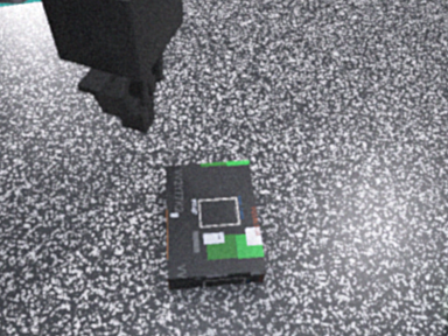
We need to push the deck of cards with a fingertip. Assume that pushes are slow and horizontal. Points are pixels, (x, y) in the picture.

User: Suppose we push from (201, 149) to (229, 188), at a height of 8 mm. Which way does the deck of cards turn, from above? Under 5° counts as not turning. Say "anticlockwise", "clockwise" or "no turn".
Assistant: clockwise
